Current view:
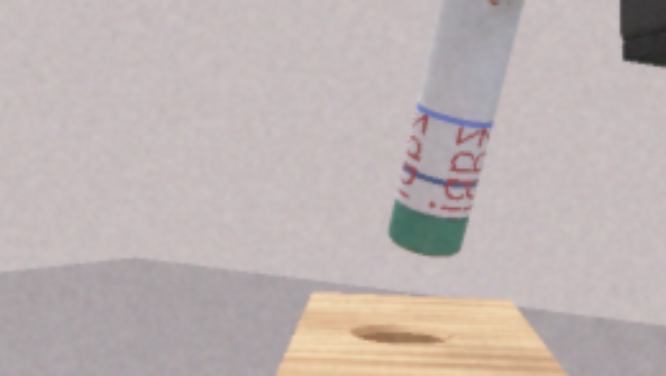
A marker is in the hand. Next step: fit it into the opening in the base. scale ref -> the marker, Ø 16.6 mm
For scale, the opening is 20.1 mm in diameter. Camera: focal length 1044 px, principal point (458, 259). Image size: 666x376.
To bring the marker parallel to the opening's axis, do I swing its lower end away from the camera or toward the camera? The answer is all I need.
toward
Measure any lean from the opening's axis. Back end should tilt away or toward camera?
away
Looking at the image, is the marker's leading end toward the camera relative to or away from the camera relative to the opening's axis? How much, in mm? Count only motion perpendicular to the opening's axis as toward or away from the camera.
Hard to tell from this view: somewhere between 3 mm toward and 10 mm away. I'd look again from closer, or from another side.
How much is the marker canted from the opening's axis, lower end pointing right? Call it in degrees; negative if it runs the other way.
-10
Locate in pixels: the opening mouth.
(402, 333)
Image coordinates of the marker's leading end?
(423, 244)
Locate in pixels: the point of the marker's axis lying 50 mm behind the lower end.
(478, 19)
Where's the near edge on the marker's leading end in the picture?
(421, 254)
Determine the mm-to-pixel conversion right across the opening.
4.5
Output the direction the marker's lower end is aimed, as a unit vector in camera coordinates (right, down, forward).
[-0.23, 0.92, 0.31]
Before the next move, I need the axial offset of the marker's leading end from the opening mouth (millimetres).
20 mm
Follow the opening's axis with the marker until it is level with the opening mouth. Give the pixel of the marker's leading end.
(419, 333)
